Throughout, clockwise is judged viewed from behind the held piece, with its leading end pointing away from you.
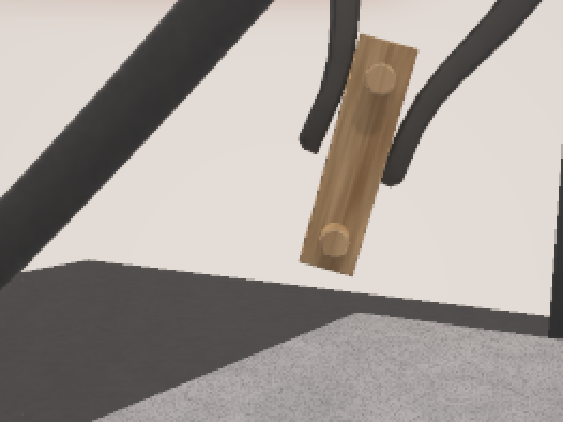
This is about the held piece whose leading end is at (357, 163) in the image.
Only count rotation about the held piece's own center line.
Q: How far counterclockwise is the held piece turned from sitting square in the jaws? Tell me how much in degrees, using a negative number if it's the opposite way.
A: -8
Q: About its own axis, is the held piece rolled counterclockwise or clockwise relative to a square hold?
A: clockwise
